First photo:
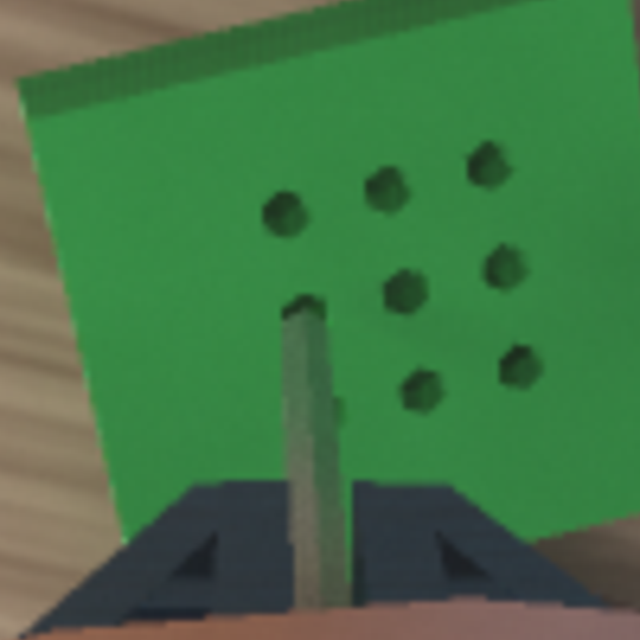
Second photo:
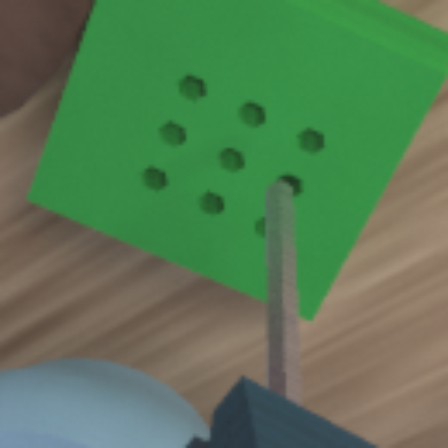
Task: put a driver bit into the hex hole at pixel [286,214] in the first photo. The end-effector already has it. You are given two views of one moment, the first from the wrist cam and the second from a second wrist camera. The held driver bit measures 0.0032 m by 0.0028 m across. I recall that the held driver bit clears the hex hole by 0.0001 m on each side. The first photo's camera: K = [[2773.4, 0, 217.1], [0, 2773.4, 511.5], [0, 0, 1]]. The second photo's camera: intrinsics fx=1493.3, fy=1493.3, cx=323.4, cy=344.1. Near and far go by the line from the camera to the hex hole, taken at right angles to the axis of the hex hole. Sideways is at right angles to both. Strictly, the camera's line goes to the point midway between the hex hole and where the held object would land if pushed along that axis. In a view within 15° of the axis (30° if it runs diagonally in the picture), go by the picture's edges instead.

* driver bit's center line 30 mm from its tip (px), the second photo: (283, 353)
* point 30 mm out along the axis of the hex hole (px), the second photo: (262, 299)
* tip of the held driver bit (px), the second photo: (279, 192)
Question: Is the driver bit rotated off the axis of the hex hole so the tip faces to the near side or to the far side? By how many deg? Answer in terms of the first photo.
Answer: far side, 10.2 degrees
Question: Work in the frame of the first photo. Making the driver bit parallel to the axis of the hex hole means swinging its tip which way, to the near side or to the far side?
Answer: near side
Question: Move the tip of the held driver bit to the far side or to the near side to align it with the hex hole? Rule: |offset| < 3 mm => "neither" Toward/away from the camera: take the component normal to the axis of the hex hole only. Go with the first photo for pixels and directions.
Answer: neither
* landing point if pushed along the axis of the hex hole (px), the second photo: (302, 120)
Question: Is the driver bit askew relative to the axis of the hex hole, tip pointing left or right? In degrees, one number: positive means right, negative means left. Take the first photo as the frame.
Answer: 6.2
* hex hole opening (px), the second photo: (310, 141)
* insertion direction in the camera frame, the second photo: [0.15, -0.63, 0.76]
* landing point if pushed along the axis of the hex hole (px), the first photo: (260, 249)
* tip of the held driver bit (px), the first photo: (304, 334)
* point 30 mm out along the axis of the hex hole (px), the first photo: (386, 394)
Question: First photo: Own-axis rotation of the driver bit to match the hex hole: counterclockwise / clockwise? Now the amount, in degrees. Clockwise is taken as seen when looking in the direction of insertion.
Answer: Hard to tell from this view: somewhere between 8.0 degrees clockwise and 23.0 degrees counterclockwise. I'd look again from closer, or from another side.
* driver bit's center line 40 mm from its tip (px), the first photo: (317, 567)
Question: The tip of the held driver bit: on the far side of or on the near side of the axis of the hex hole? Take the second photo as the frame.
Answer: near side
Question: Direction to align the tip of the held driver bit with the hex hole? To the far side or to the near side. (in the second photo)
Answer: far side
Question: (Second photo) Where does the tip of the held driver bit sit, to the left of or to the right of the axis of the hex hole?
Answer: left
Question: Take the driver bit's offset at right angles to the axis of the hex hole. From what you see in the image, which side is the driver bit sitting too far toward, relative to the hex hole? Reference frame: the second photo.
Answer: The left
